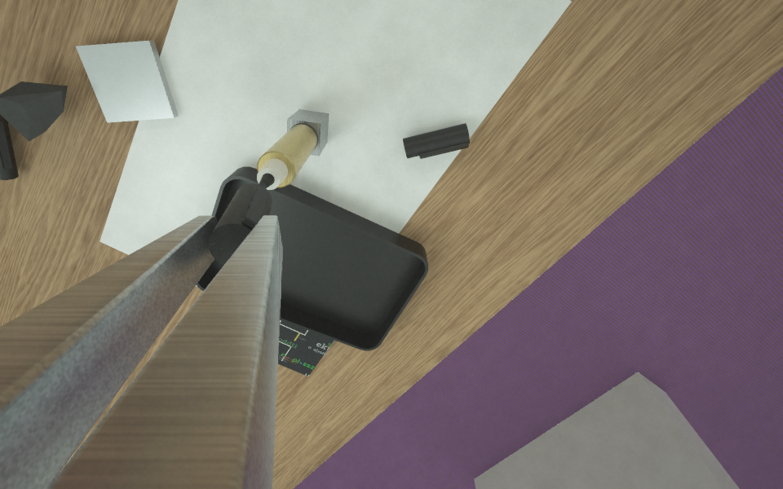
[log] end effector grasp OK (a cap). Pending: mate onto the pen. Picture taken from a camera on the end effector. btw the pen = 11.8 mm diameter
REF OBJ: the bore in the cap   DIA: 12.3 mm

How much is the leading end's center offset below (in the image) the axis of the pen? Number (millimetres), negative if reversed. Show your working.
Leading end at (253, 200), pen at (262, 185)
Gap along the axis ≈ 13.0 mm
Pushed straight on, it lands at (263, 189)
Its miss has a component of 3.8 px down in the image
Scale that way ≈ 2.16 px/mm
Offset = 3.8 / 2.16 = 1.8 mm
Answer: 1.8

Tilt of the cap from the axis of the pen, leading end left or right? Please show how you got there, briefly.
Leading end at (253, 200)
30 mm back along its center line: (242, 226)
If it were straight, that would be at (226, 233)
The difference has a component of 16.7 px right
At about 2.88 px/mm, that's 16.7 / 2.88 = 5.8 mm
Its tail end leans asin(5.8 / 30) = 11° that way, so its leading end points left
Answer: left

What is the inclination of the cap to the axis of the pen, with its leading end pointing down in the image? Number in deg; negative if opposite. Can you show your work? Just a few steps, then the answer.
Leading end at (253, 200)
30 mm back along its center line: (242, 226)
If it were straight, that would be at (226, 233)
The difference has a component of 6.0 px up in the image
At about 2.64 px/mm, that's 6.0 / 2.64 = 2.3 mm
Its tail end leans asin(2.3 / 30) = 4° that way, so its leading end points down in the image
Answer: 4
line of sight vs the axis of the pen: 27 deg
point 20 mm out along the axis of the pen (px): (247, 203)
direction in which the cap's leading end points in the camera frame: [-0.19, -0.40, 0.89]
